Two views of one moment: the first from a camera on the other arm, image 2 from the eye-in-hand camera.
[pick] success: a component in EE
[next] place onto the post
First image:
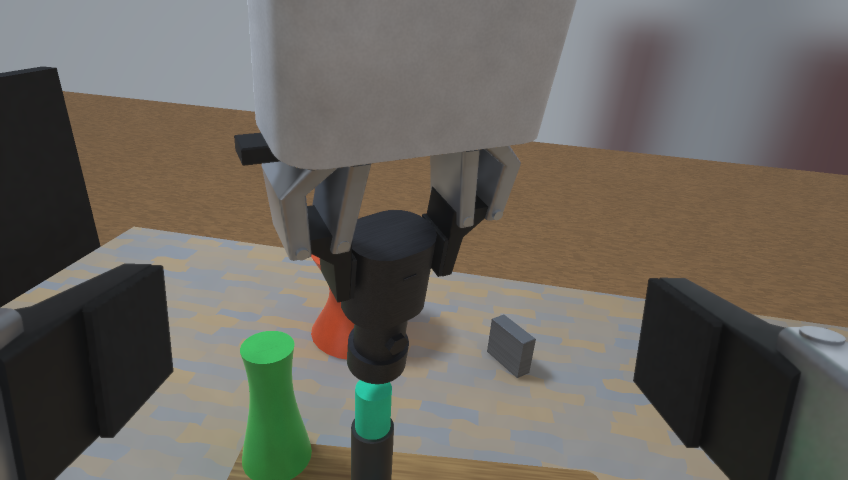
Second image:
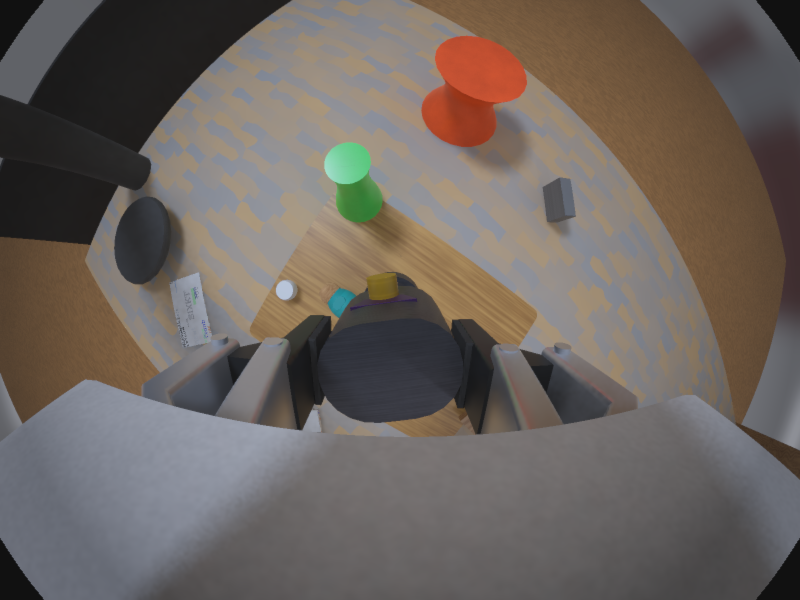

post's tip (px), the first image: [373, 387]
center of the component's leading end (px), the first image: [376, 360]
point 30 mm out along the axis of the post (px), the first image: [374, 342]
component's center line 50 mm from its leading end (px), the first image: [385, 287]
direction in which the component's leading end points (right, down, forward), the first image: [-0.13, 0.79, 0.60]
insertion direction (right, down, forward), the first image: [-0.06, 0.89, 0.45]
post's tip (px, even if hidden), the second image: [391, 293]
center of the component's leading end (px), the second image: [392, 299]
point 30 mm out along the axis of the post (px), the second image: [392, 296]
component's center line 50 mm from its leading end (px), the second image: [391, 334]
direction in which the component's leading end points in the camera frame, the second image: [-0.02, -0.25, 0.97]
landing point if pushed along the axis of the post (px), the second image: [391, 297]
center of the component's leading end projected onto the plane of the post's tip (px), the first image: [375, 390]
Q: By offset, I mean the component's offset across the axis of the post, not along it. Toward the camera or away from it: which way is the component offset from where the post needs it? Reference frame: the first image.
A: Toward
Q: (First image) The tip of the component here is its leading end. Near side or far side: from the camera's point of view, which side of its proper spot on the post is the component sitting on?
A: Near side
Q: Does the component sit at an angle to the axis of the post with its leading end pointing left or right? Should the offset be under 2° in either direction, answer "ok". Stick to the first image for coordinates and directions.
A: left
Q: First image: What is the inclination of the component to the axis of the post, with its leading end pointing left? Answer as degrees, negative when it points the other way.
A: 3
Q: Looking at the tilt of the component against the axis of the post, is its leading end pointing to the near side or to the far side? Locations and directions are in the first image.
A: far side
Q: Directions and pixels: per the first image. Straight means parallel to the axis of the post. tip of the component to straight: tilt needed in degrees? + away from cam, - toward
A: -11°
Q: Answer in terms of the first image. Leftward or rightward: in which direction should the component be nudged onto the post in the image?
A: Leftward
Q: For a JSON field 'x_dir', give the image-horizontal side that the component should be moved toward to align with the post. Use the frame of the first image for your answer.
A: left
